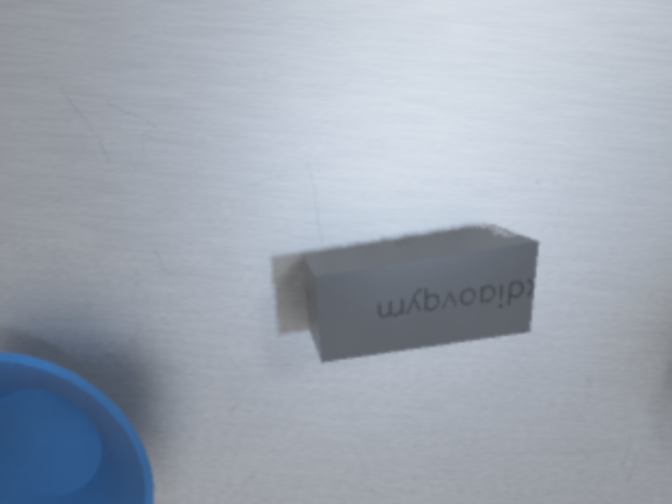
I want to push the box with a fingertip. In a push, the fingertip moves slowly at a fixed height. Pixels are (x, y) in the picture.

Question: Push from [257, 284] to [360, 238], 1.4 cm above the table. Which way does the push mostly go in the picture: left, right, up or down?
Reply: right

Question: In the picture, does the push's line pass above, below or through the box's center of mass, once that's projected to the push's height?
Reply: Above it

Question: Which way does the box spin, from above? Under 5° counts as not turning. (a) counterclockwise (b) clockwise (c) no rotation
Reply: b
